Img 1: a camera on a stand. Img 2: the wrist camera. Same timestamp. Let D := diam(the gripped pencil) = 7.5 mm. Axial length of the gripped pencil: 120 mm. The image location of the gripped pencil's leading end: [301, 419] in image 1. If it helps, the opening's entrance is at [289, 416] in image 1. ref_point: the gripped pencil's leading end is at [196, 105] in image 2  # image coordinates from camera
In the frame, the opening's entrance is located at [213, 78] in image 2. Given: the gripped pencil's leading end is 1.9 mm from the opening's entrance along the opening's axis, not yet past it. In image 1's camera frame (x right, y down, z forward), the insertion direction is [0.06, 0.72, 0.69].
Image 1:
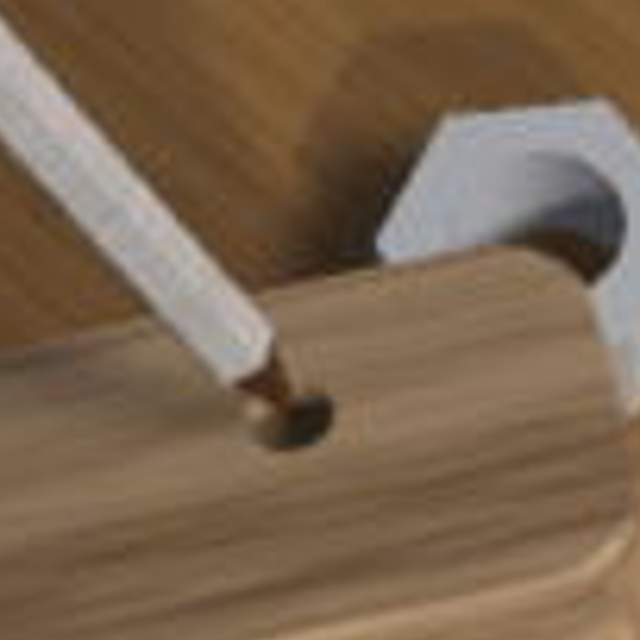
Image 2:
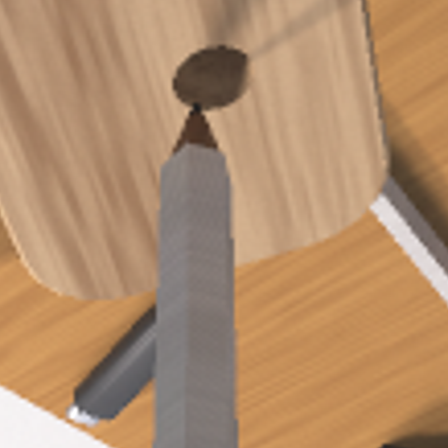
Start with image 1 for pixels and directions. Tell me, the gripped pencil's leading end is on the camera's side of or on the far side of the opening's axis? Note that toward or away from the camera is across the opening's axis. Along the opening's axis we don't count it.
Camera's side

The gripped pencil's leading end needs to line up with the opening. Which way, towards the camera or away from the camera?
Away

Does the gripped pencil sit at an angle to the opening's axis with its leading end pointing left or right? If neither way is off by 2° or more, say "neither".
Right

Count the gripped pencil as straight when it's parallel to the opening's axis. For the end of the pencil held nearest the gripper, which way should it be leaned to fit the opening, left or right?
right

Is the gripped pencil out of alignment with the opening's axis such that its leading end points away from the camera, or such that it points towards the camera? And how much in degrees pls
Away, 7°

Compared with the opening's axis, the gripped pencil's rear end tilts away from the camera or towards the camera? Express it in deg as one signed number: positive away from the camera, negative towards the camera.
-7

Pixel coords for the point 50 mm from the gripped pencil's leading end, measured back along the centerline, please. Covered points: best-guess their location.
[64, 154]

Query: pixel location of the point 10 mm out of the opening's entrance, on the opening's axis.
[276, 346]

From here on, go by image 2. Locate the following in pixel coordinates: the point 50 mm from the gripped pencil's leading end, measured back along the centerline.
[196, 390]

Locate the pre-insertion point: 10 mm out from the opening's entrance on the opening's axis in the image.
[230, 150]

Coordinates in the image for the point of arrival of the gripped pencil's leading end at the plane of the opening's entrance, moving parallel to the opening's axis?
[193, 91]

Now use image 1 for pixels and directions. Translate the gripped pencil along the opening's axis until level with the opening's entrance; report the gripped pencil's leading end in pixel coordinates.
[304, 432]

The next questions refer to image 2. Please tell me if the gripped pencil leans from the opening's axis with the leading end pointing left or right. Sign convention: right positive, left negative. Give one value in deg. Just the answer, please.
7

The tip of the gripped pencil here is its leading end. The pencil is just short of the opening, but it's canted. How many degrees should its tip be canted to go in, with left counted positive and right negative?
+7°
